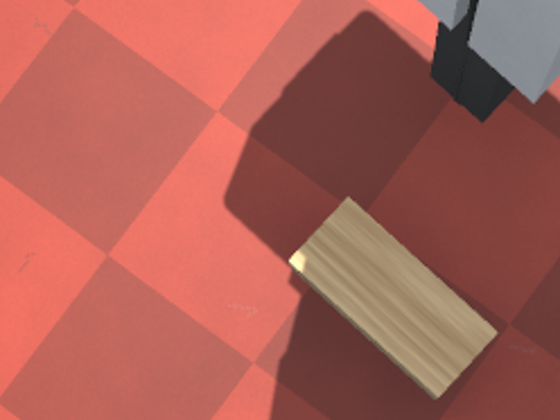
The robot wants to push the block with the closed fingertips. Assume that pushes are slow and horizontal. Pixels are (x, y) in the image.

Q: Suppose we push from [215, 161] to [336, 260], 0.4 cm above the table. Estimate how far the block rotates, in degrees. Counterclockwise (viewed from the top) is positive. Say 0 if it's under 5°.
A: 0
